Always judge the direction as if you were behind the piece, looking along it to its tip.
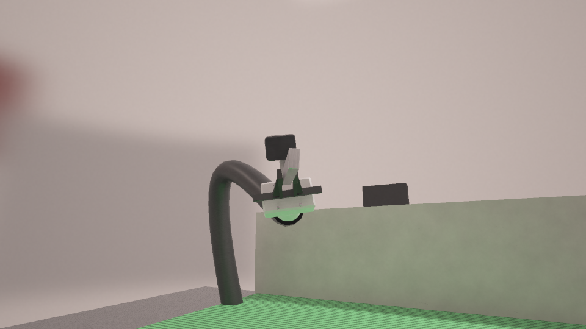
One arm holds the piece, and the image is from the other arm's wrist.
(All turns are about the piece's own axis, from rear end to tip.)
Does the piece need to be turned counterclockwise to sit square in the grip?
no
